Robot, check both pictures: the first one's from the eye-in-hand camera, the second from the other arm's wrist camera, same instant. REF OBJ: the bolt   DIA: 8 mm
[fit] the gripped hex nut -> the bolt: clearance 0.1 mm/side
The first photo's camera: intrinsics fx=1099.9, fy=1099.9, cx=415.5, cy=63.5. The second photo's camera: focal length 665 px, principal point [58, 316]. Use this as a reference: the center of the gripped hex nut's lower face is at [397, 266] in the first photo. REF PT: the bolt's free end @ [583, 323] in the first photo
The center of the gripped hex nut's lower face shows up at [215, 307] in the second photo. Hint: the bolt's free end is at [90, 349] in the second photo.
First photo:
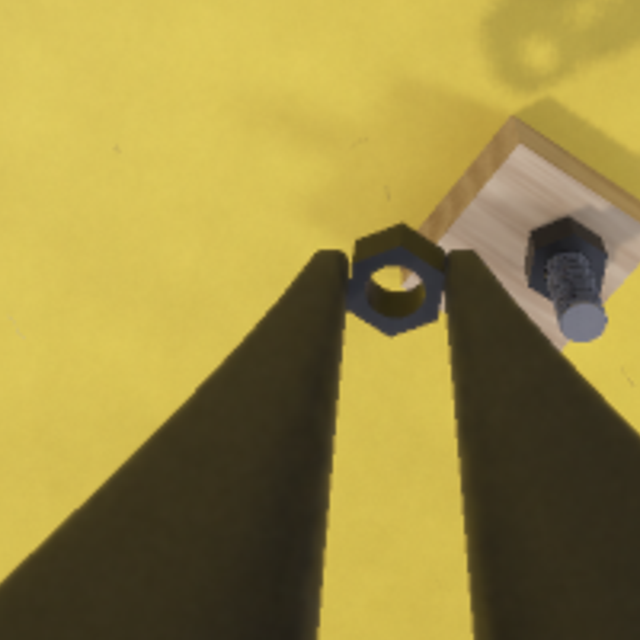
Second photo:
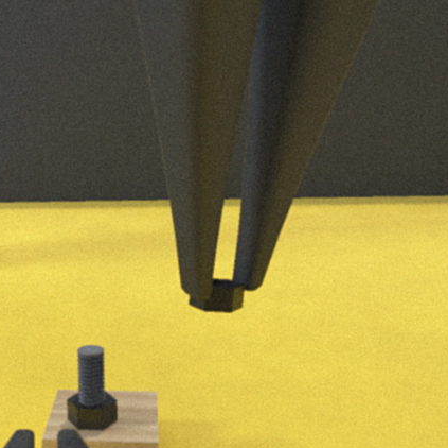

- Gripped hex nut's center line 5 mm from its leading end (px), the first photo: [395, 285]
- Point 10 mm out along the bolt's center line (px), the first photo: [595, 361]
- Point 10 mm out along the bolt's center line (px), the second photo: [89, 315]
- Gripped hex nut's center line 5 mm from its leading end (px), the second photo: [216, 289]
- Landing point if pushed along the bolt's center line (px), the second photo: [214, 347]
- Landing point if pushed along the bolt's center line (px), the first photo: [396, 225]
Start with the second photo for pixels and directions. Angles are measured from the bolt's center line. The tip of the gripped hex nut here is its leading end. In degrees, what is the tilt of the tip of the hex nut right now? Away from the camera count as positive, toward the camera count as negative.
-2°
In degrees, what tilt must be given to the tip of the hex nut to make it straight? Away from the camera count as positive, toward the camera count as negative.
+2°
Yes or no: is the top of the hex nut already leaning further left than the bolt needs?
no
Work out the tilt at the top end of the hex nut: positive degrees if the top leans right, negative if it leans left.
+3°
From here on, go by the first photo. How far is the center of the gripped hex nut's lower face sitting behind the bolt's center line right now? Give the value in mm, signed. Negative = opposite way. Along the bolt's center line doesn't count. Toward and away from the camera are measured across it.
-23.0
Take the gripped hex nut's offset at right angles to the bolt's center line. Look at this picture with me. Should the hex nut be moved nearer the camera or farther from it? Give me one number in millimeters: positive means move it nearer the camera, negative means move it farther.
-23.0 mm
